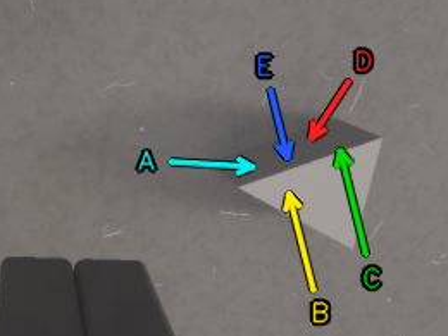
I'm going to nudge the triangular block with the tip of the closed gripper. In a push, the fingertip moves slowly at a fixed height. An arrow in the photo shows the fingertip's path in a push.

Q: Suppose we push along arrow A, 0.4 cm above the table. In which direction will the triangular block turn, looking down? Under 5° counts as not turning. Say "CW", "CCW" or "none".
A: none
